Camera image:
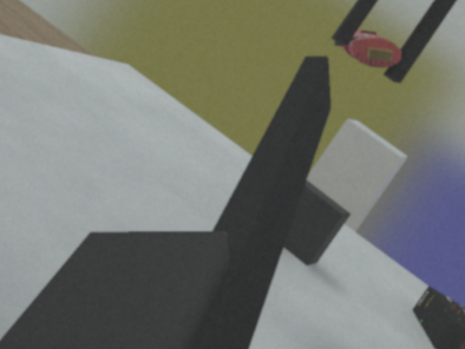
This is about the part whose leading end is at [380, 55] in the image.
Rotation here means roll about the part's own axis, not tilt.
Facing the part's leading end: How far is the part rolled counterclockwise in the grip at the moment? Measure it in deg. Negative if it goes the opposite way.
+27.2
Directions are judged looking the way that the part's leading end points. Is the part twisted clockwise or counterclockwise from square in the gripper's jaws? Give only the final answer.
clockwise
